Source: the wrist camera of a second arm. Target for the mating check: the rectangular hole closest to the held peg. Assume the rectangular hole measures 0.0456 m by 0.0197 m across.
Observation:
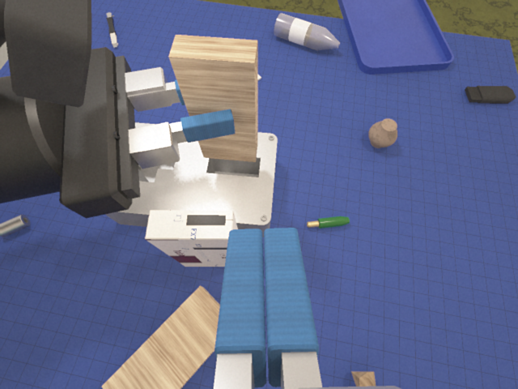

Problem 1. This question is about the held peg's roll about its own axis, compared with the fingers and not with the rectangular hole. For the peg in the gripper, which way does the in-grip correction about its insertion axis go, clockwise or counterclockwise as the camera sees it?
counterclockwise
